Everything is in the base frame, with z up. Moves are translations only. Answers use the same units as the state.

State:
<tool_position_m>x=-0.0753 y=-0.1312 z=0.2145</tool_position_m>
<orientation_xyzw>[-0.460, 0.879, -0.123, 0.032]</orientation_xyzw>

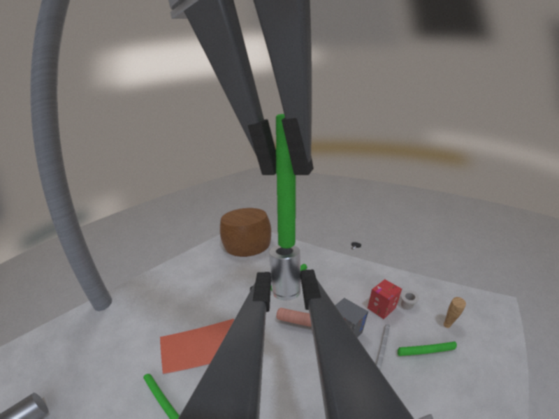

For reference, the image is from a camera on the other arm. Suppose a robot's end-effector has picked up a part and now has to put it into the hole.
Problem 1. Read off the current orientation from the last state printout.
[-0.460, 0.879, -0.123, 0.032]

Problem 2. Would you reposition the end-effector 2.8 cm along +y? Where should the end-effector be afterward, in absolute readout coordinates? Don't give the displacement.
x=-0.0753 y=-0.1032 z=0.2145
